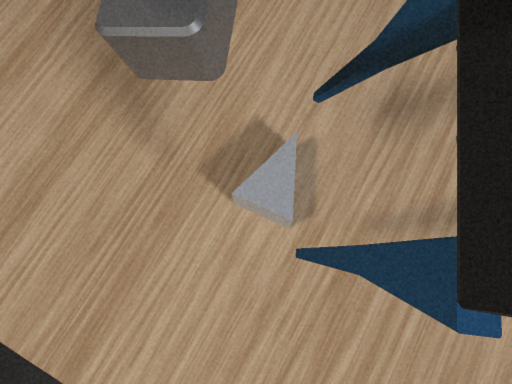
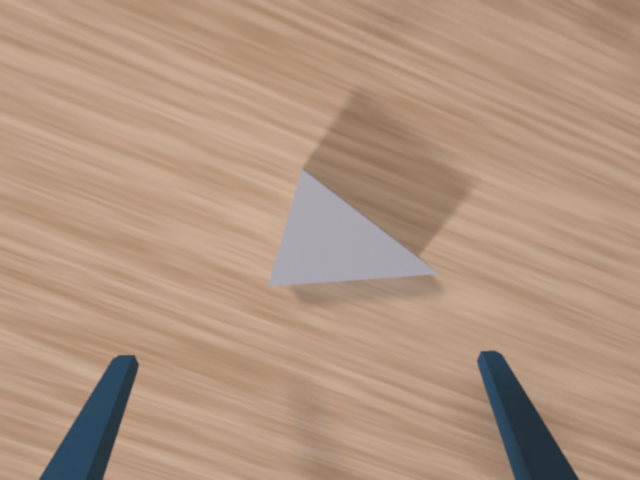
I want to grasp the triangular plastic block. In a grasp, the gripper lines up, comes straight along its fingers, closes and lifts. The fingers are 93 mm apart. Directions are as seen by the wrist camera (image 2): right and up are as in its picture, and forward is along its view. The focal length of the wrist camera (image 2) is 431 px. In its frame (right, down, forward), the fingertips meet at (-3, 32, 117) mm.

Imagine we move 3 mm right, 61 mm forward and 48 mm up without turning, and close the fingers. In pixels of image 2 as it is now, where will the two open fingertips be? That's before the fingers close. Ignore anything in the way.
(207, 200) and (432, 200)

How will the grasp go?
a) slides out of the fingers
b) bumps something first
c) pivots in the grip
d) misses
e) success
a

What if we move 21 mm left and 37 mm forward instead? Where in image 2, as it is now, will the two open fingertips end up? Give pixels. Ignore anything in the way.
(122, 330) and (382, 328)
